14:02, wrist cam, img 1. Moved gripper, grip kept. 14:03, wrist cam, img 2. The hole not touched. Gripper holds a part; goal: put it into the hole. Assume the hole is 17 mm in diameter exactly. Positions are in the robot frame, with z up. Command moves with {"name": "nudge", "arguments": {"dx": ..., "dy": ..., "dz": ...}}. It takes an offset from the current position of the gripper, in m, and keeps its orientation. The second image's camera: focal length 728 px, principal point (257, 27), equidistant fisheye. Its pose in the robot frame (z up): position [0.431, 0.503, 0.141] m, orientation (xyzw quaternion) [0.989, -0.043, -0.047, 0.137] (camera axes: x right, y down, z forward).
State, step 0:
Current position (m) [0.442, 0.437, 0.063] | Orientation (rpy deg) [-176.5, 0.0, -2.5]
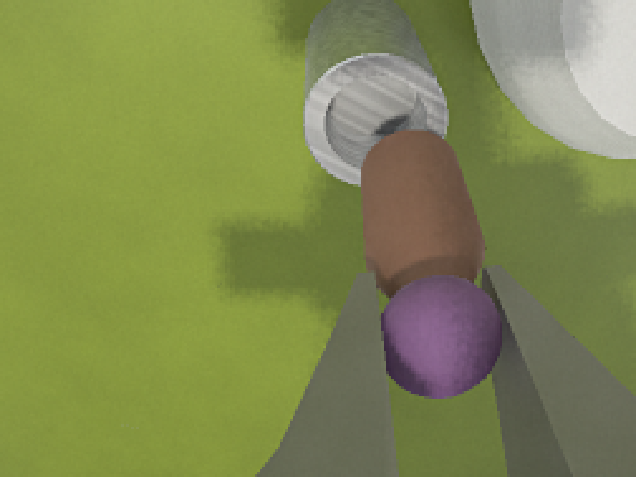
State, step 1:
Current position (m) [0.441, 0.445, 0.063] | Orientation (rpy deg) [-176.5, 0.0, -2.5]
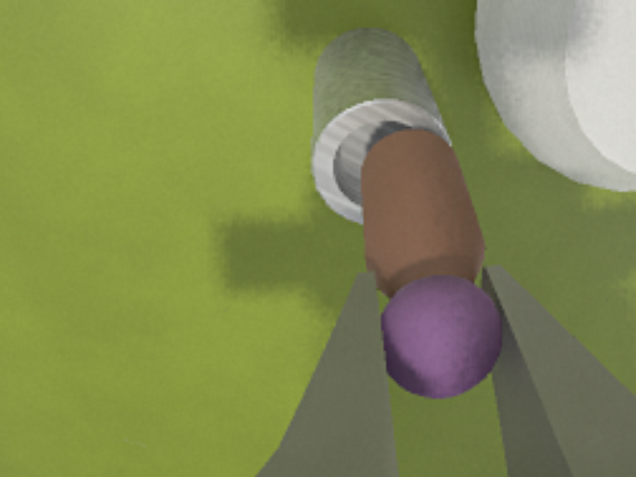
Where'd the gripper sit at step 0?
[0.442, 0.437, 0.063]
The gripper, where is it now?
[0.441, 0.445, 0.063]
